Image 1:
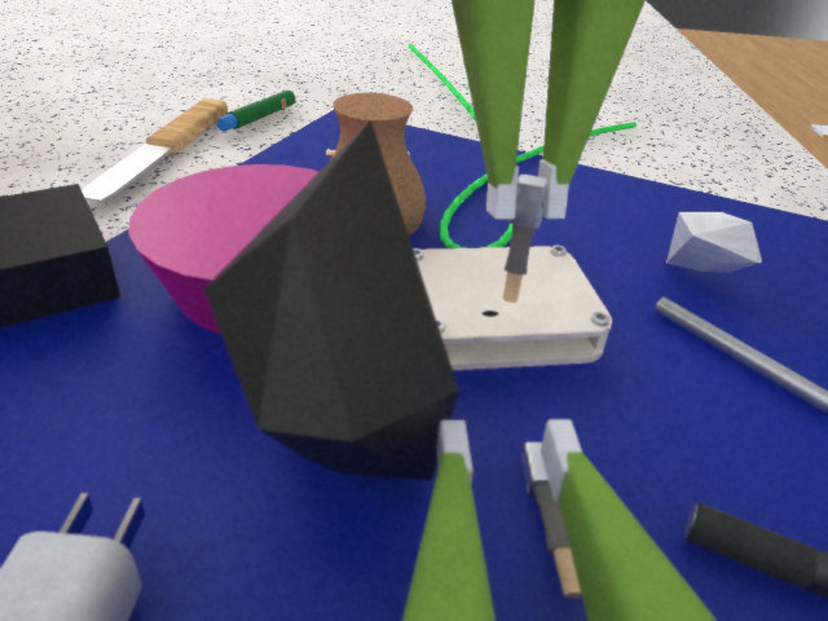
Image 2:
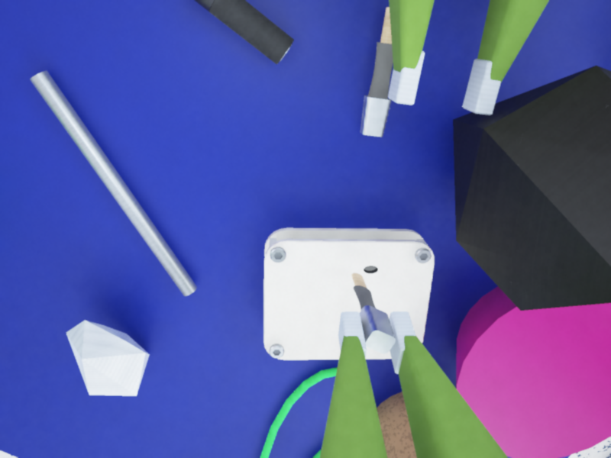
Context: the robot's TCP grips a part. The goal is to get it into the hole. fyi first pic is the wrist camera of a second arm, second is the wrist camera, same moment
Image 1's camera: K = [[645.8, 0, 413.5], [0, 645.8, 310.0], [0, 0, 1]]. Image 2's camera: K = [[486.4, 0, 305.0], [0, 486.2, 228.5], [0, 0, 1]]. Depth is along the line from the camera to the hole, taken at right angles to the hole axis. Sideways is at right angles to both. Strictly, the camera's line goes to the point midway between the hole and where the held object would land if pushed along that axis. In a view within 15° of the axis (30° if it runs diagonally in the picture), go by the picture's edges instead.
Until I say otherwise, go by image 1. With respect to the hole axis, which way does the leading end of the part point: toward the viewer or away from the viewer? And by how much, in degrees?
0°
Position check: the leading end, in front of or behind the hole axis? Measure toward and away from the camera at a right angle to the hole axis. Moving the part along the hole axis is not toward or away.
Behind
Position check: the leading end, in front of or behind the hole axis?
Behind
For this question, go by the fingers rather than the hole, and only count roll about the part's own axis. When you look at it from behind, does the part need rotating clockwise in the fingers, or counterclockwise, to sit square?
counterclockwise
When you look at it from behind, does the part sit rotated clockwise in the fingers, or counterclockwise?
clockwise
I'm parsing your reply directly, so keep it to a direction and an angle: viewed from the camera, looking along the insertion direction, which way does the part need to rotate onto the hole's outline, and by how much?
counterclockwise 26°
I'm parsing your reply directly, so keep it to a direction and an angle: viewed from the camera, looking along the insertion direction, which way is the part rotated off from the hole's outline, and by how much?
clockwise 26°
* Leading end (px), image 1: [510, 299]
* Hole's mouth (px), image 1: [490, 313]
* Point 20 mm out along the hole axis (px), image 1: [498, 264]
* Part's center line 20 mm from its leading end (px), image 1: [519, 250]
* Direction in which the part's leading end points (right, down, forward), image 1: [-0.06, 0.80, 0.60]
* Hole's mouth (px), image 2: [370, 269]
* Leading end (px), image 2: [357, 276]
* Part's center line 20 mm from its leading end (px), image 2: [366, 302]
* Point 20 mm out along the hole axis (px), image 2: [381, 293]
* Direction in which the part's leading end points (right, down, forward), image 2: [-0.06, -0.36, 0.93]
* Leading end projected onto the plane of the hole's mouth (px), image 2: [355, 270]
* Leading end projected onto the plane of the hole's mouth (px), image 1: [507, 312]
